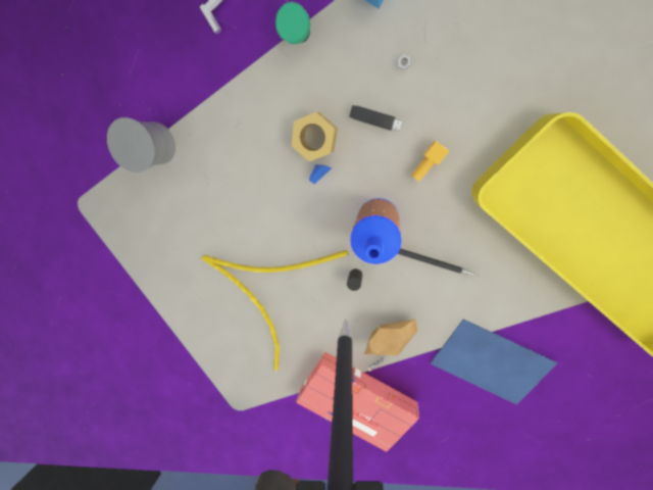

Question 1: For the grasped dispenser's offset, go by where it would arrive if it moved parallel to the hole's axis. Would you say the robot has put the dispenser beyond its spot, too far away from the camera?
Yes
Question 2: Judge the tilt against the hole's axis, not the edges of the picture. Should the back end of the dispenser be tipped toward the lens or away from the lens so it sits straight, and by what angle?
Away from the lens, 6.3°
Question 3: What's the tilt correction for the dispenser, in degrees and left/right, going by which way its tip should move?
5.6° right
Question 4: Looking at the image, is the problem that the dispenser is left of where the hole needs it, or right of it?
It's left of it.
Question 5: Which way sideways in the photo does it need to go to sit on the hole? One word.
right
